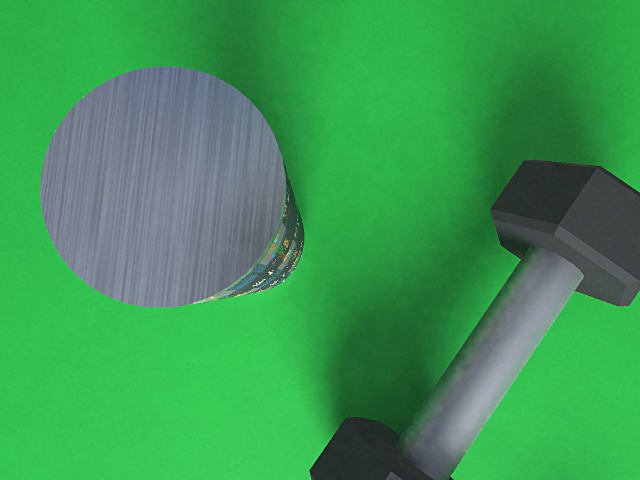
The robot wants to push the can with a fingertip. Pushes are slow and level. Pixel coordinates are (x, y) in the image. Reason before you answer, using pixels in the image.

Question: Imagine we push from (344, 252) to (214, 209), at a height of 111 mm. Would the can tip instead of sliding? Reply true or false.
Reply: Center of mass: (222, 221)
The push is 111 mm up, and the edge of the base is 26 mm past the center of mass.
Tipping takes table friction over about 0.2, and most tables have more.
Answer: true
